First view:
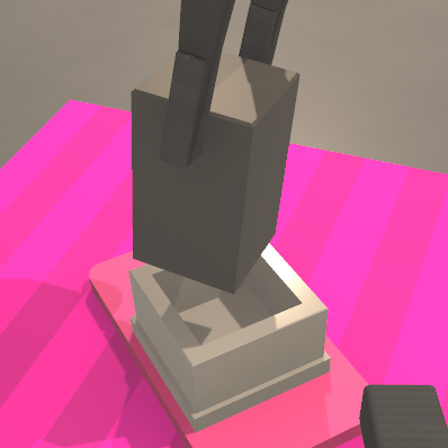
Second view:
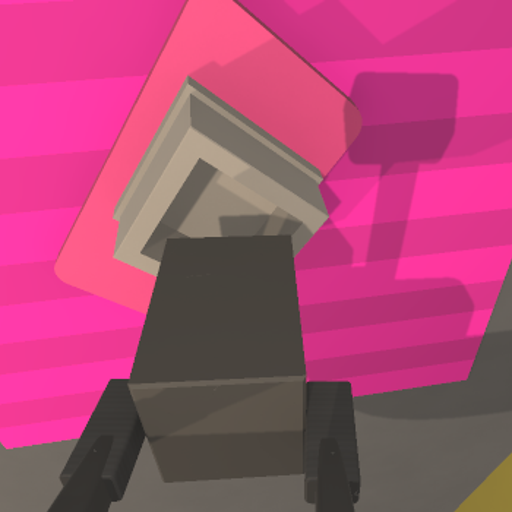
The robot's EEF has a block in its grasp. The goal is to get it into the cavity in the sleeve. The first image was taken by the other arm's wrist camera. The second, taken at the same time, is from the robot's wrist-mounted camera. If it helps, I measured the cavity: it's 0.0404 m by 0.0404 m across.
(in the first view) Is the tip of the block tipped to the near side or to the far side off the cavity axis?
near side
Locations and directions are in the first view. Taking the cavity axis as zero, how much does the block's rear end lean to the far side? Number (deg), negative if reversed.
3
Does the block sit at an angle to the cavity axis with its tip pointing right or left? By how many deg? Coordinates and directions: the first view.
6° left
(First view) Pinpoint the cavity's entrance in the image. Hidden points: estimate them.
[225, 288]
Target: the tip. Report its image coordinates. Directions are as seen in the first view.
[206, 247]
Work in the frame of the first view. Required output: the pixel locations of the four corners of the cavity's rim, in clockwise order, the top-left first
[151, 274], [246, 238], [302, 303], [200, 345]
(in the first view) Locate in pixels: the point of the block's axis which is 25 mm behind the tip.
[210, 185]
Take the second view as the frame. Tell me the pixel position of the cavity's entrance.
[222, 237]
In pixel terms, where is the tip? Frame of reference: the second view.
[235, 285]
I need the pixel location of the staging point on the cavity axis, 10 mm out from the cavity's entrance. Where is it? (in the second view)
[223, 254]
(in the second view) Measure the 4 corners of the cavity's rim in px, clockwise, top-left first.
[199, 157], [303, 222], [239, 299], [139, 253]
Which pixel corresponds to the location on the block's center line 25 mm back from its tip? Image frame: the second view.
[232, 336]
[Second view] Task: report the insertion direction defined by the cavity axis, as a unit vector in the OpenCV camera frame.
[-0.17, -0.73, 0.66]
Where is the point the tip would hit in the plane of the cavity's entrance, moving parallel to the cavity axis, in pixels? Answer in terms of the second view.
[231, 249]
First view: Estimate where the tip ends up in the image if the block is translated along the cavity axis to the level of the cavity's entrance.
[209, 289]
